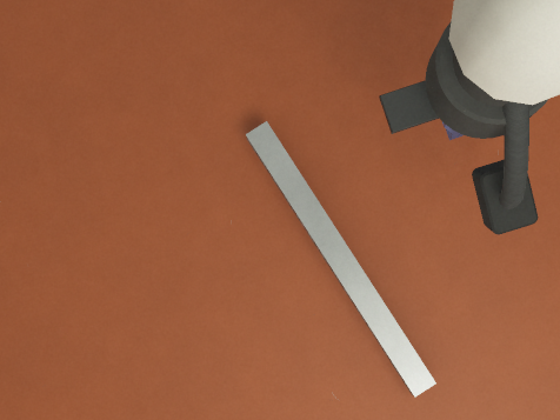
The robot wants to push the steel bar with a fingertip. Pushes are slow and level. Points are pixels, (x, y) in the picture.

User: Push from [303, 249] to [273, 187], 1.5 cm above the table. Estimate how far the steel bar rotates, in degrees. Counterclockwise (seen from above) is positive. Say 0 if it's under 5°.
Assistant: 0
